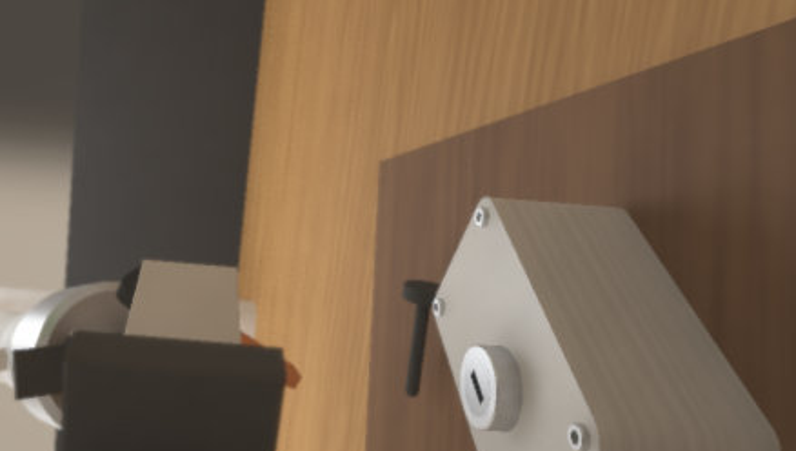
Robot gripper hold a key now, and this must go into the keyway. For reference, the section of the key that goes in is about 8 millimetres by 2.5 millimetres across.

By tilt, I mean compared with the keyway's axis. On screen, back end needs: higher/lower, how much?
Lower, 29.6°
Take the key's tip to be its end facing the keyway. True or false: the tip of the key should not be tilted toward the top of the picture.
False
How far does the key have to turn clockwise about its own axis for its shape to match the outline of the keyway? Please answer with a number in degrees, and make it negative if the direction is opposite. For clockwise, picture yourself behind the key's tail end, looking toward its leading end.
21.8
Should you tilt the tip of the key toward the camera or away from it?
away
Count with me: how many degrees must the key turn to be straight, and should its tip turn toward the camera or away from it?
8.5 degrees, away from the camera.
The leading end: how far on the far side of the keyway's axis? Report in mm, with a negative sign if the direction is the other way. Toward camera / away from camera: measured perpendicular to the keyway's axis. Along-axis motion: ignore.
1.8
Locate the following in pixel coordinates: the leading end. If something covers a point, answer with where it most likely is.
(298, 383)
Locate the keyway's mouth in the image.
(477, 386)
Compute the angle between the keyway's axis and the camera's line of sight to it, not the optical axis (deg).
64.9°
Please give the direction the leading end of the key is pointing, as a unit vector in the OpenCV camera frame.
[0.84, 0.51, -0.18]
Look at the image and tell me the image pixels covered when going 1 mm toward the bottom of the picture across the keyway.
4.3
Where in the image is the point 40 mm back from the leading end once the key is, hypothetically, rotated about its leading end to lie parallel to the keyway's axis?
(128, 373)
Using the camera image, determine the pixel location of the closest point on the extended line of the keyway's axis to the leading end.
(300, 376)
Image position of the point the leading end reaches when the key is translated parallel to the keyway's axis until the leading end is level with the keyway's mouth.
(474, 393)
